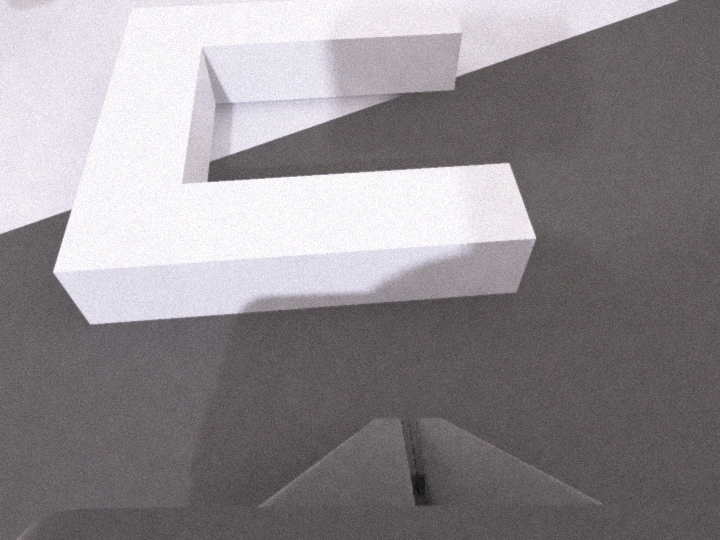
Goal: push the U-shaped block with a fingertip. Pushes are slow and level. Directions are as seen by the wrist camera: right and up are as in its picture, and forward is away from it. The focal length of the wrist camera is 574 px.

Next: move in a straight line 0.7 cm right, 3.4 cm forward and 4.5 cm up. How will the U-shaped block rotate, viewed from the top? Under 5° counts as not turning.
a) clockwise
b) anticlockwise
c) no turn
b

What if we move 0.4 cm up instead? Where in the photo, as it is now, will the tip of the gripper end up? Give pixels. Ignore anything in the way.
(408, 406)

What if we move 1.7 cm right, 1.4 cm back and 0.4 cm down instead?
(501, 466)
